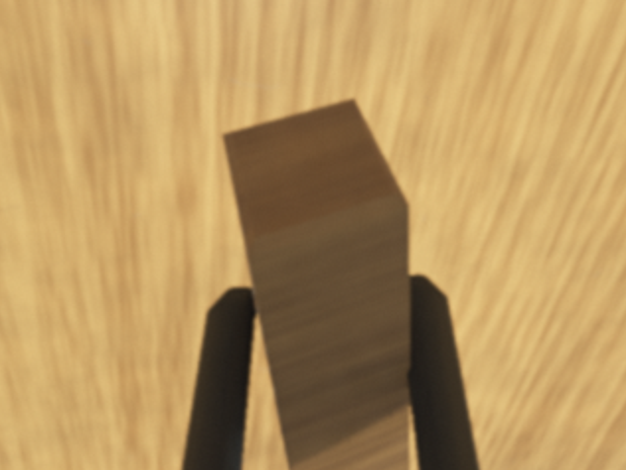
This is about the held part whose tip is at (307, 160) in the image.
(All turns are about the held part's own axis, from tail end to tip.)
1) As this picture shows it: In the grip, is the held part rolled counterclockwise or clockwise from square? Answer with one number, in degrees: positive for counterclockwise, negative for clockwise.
17

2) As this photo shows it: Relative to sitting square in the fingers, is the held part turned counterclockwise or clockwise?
Counterclockwise

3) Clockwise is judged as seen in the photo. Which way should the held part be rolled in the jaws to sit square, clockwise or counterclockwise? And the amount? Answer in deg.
17 degrees clockwise
